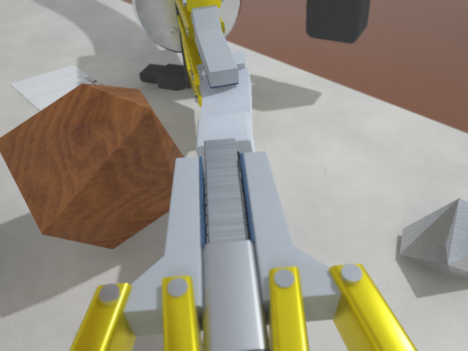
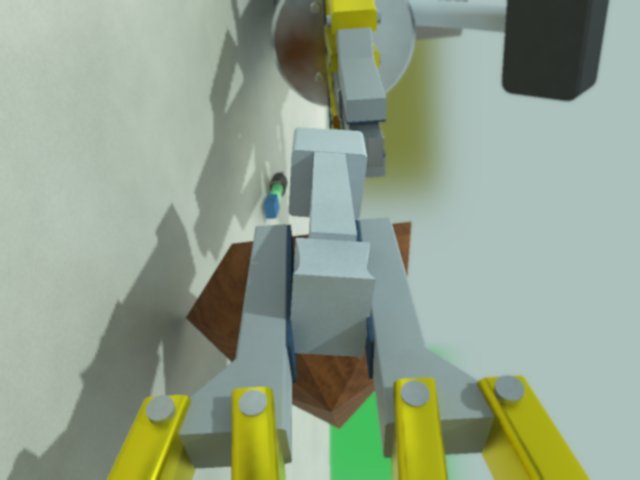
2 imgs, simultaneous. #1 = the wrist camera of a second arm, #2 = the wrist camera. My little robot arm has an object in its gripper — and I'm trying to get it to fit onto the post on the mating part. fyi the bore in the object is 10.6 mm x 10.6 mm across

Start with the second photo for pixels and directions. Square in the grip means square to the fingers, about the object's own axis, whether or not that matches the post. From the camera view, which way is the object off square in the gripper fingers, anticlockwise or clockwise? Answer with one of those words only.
clockwise
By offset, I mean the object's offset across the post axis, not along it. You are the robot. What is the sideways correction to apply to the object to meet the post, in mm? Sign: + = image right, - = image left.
+12.8 mm
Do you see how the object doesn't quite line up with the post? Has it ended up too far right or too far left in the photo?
It's ended up too far left.
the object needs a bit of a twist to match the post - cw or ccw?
ccw
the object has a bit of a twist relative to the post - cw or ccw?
cw
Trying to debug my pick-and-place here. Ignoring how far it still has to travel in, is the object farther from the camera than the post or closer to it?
Closer
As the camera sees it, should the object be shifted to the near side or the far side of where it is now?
the far side
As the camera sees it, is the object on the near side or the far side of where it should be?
the near side
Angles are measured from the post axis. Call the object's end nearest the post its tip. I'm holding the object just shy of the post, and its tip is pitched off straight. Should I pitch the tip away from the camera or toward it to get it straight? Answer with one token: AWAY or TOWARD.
TOWARD
